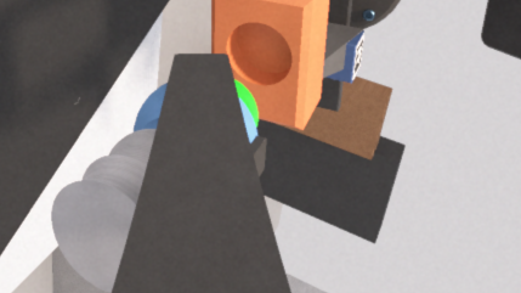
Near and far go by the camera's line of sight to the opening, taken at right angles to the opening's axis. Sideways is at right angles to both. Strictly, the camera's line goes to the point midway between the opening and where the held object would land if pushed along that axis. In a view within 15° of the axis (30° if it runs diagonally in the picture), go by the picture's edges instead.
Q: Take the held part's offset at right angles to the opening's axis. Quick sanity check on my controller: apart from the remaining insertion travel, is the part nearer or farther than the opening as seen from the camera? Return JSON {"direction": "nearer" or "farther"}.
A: {"direction": "farther"}

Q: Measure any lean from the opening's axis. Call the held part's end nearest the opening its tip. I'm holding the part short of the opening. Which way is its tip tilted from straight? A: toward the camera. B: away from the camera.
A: B

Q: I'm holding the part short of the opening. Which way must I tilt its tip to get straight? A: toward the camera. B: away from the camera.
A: A
